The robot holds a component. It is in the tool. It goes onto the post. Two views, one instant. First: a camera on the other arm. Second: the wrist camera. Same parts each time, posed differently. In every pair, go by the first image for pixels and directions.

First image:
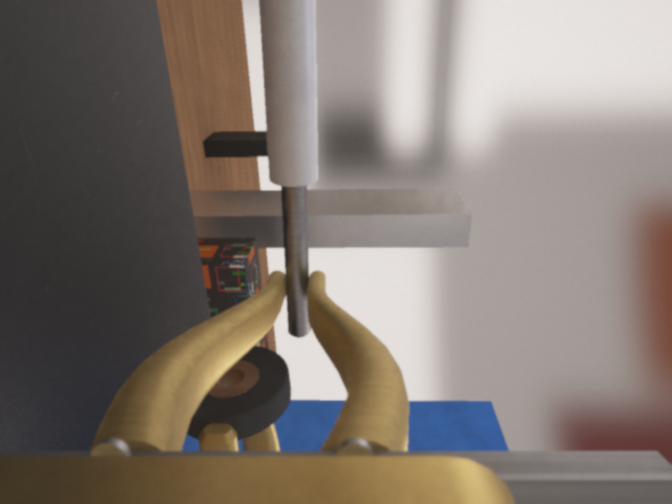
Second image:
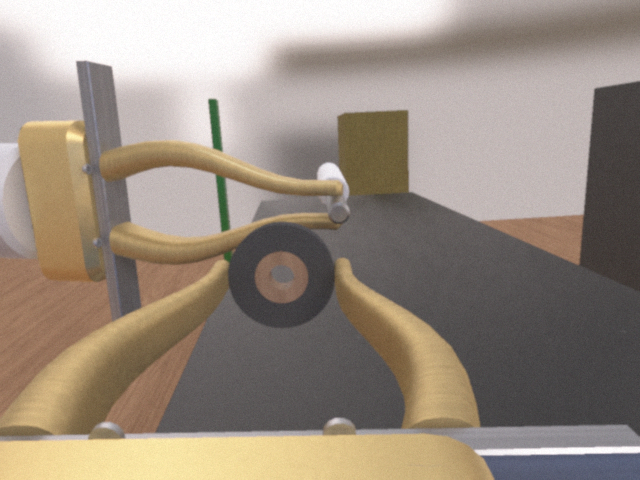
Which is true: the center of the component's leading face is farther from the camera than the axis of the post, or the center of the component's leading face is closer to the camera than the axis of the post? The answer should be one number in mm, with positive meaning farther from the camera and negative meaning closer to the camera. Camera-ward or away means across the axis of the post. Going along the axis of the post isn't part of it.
-18.4

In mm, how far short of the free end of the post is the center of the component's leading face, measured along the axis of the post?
3.6 mm

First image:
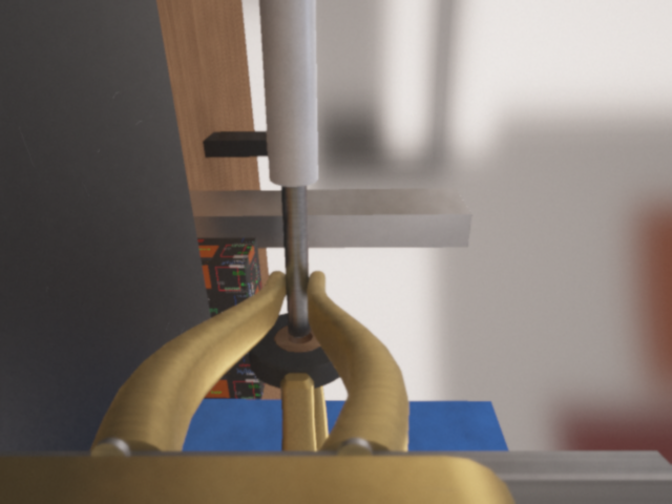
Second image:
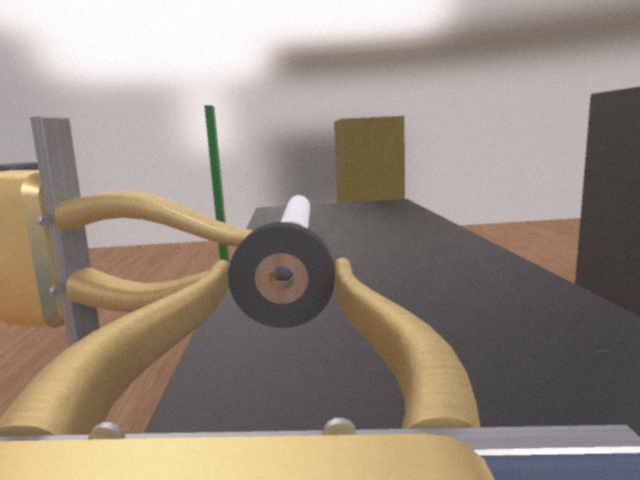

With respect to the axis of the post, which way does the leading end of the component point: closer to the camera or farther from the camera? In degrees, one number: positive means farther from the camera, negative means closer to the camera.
0

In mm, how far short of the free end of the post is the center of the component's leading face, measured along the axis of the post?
1.8 mm

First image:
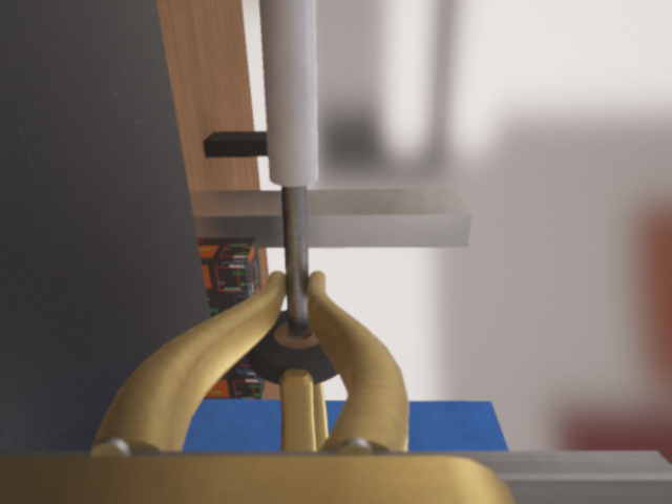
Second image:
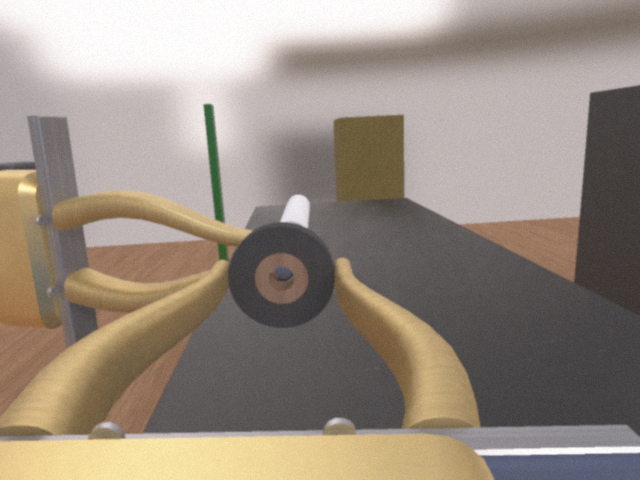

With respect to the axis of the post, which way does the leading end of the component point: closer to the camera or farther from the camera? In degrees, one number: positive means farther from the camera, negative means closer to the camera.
0

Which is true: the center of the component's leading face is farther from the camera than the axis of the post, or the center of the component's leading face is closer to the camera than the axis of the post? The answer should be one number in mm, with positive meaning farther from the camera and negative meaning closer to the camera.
0.0

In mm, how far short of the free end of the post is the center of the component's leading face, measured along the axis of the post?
0.2 mm

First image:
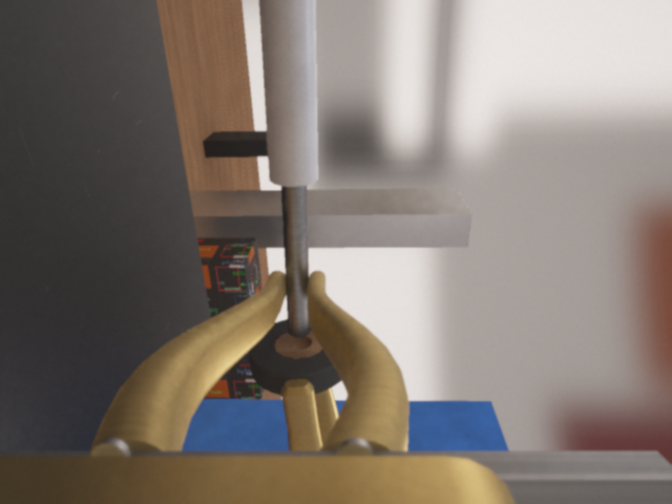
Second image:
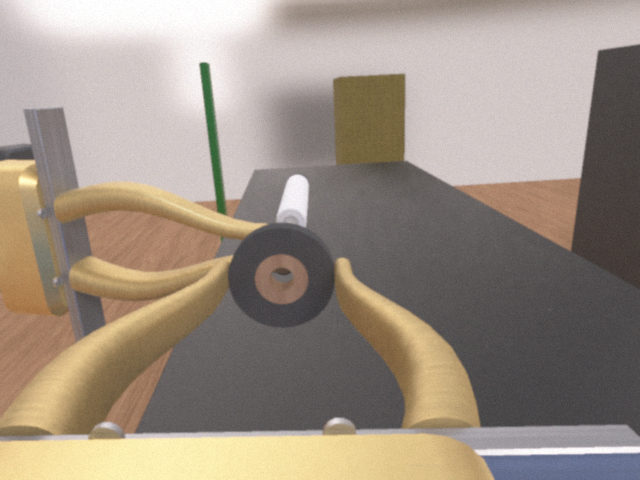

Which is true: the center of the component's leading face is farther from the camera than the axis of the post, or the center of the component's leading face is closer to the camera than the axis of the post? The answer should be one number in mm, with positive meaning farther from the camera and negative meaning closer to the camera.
+0.4

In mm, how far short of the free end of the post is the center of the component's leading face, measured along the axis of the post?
4.9 mm

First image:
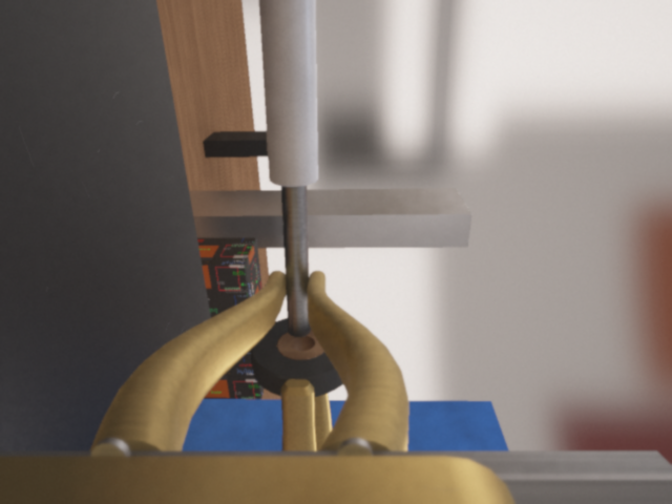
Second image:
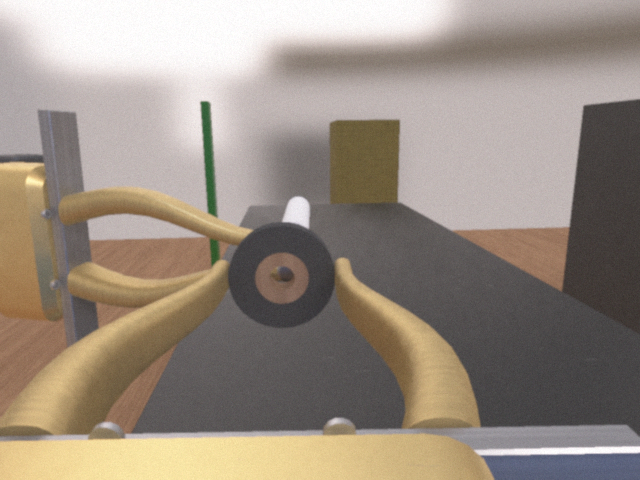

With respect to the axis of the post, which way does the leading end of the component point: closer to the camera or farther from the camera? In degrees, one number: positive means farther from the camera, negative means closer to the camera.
-2

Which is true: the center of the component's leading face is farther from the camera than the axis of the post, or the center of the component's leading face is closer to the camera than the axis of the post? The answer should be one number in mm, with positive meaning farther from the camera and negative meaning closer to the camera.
-1.9

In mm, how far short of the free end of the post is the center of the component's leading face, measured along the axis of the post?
3.6 mm

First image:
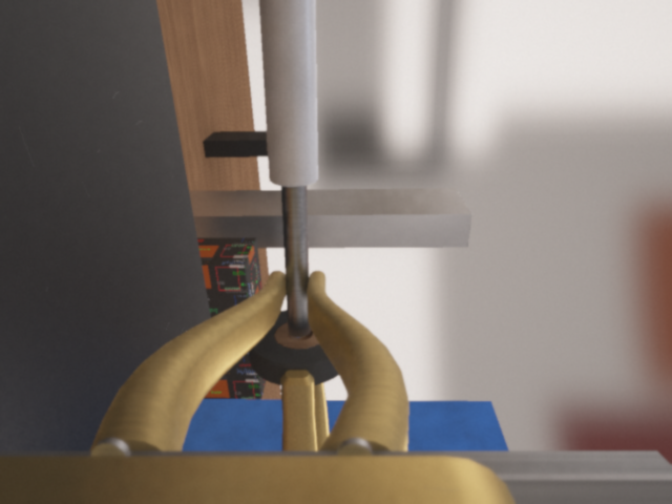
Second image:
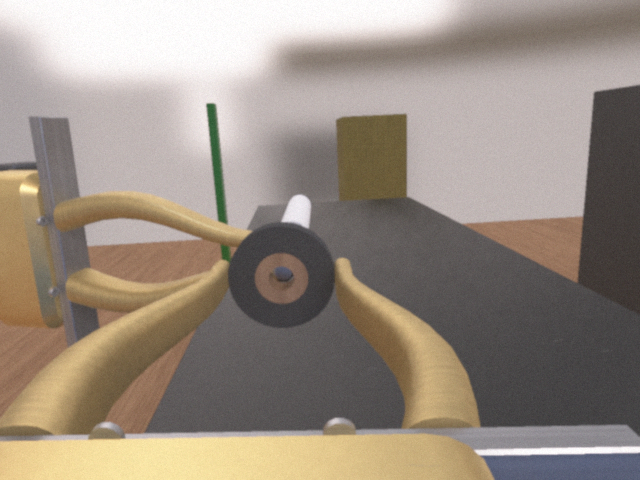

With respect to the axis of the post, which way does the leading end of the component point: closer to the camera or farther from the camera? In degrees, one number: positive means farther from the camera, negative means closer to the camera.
0

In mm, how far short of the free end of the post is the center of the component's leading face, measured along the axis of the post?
0.3 mm
